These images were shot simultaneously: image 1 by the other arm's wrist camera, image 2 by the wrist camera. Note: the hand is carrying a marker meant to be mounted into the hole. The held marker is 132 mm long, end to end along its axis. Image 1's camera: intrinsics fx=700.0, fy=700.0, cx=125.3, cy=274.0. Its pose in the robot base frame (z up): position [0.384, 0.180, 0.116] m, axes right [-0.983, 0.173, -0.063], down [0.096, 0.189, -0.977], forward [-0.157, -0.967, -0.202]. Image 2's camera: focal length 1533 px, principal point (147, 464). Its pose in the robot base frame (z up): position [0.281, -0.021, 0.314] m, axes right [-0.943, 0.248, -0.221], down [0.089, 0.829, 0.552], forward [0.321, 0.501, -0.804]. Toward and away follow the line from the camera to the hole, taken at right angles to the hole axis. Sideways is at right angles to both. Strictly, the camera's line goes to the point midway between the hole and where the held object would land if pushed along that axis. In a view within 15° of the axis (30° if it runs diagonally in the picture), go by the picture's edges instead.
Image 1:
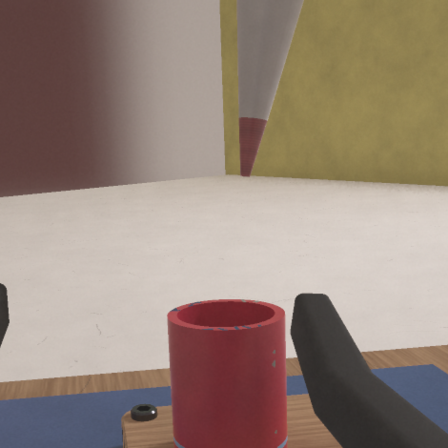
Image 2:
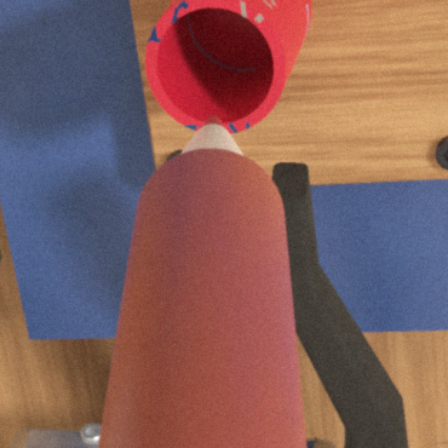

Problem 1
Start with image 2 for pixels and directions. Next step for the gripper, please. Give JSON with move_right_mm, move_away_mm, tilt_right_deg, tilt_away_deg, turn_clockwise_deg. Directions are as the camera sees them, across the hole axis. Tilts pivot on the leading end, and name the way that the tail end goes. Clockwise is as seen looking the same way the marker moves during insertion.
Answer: {"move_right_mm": -3.6, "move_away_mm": 3.4, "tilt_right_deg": -7, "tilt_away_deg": 10, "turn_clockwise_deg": 0}

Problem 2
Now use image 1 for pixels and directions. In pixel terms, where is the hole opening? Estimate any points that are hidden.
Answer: (225, 313)

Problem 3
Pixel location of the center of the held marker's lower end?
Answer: (245, 176)

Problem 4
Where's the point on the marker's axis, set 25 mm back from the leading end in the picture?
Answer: (263, 42)

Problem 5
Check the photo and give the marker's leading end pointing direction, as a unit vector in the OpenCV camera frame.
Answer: [-0.12, 0.99, 0.11]

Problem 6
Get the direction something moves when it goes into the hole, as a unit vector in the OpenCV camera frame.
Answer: [0.06, 0.98, 0.20]

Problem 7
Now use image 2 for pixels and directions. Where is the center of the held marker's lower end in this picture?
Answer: (213, 121)

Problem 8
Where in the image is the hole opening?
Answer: (214, 66)

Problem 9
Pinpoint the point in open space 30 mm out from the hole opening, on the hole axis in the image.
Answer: (176, 138)

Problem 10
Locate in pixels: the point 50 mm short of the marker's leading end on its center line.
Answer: (209, 241)

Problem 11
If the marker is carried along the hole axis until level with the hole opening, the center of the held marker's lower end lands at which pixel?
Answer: (244, 59)

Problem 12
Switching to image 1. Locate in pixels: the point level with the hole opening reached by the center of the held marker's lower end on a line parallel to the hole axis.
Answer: (248, 310)
